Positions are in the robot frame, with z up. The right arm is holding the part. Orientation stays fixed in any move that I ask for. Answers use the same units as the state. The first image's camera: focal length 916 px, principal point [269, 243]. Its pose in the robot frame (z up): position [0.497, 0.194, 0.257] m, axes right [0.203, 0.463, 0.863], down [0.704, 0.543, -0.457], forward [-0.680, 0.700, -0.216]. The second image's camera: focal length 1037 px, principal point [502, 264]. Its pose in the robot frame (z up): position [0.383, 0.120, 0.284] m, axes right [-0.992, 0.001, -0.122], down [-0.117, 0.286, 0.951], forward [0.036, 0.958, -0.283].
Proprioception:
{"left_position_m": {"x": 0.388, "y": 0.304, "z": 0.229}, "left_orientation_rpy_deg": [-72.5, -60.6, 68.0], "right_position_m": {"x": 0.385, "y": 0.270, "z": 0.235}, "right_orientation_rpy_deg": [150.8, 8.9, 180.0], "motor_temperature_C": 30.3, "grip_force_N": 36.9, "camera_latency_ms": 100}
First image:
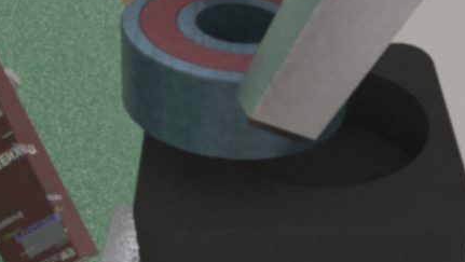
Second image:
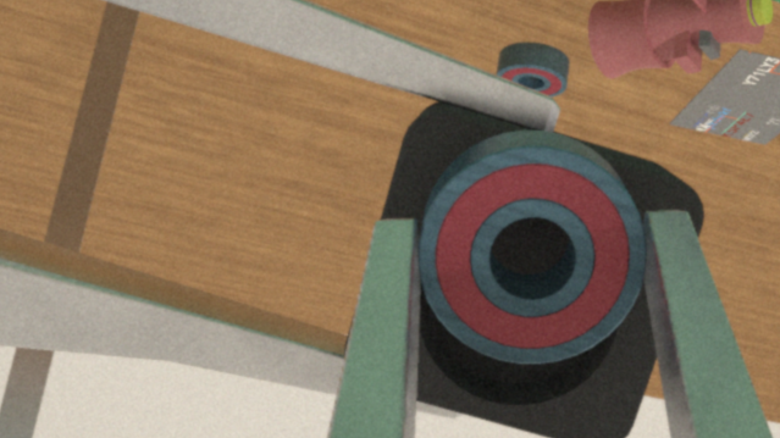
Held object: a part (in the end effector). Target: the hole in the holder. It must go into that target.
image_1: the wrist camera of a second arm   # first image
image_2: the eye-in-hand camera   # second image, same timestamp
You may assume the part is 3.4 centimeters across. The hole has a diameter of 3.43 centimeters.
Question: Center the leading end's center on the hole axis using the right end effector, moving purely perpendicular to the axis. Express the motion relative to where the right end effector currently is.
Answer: {"x": 0.000, "y": 0.007, "z": 0.012}
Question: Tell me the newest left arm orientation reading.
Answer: [-72.5, -60.6, 68.0]
